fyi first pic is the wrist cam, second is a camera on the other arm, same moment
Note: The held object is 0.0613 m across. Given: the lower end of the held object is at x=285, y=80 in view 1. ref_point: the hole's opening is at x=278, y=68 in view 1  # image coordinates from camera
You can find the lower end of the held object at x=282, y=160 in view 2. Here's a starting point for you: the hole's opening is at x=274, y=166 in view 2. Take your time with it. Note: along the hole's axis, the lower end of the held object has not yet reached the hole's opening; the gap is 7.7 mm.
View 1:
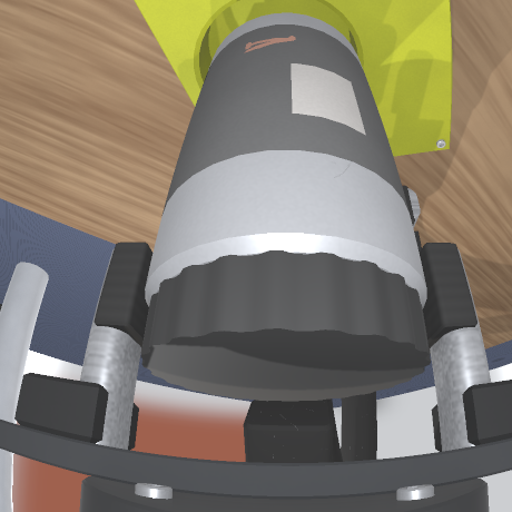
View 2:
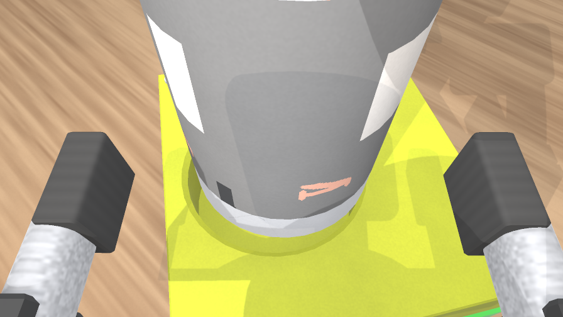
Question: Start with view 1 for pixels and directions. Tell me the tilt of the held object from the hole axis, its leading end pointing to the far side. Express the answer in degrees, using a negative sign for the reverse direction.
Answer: 0.0

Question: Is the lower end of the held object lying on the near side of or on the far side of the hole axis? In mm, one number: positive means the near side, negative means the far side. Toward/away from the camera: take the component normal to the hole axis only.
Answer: -2.2

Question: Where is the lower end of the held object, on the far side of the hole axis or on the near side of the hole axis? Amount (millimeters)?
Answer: far side, 2.2 mm
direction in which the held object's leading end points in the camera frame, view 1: [0.01, -0.86, 0.52]
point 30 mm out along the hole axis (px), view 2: x=274, y=115
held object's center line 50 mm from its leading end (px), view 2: x=286, y=49
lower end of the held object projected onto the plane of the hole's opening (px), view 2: x=282, y=172
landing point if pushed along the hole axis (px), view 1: x=285, y=72

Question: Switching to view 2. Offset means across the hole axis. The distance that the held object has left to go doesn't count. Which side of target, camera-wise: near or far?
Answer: Near.
